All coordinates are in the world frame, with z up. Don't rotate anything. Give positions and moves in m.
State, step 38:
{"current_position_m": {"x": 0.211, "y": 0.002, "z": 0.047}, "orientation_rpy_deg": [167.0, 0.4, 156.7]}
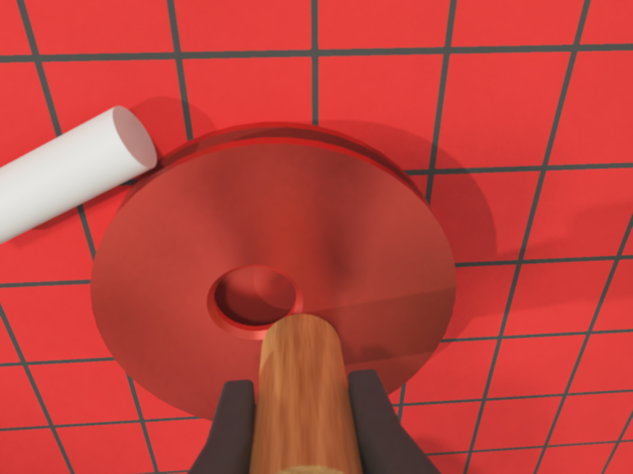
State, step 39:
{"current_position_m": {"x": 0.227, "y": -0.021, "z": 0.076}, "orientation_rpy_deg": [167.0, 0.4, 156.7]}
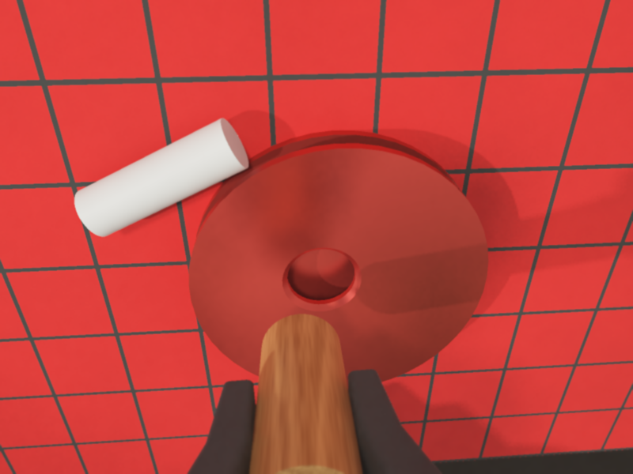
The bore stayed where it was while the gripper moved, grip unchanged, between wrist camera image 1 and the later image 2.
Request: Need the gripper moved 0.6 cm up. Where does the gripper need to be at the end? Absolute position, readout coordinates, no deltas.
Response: {"x": 0.227, "y": -0.021, "z": 0.082}
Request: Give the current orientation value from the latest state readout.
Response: [167.0, 0.4, 156.7]
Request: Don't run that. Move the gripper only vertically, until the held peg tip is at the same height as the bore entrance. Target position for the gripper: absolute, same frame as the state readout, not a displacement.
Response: {"x": 0.227, "y": -0.021, "z": 0.044}
